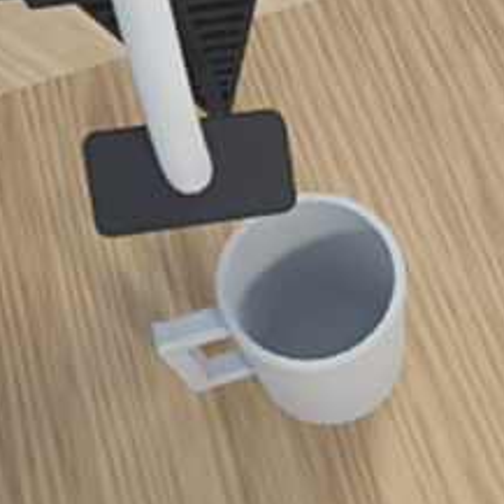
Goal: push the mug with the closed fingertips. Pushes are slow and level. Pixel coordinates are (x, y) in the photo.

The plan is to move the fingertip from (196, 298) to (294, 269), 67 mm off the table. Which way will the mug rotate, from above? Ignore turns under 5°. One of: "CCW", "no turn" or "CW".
CW
